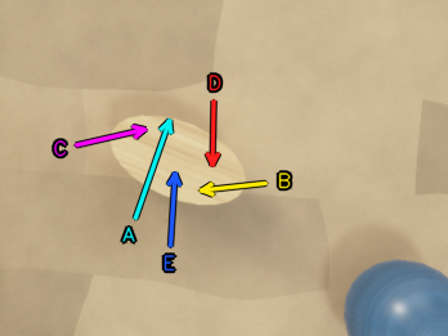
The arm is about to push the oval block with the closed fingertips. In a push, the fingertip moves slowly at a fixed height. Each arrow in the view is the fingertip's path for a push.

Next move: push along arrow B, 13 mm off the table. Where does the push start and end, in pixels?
From (265, 183) to (201, 190)

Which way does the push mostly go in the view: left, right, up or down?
left

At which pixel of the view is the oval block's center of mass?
(176, 159)

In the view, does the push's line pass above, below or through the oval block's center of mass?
Below it

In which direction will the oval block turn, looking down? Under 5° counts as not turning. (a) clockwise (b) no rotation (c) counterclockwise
a
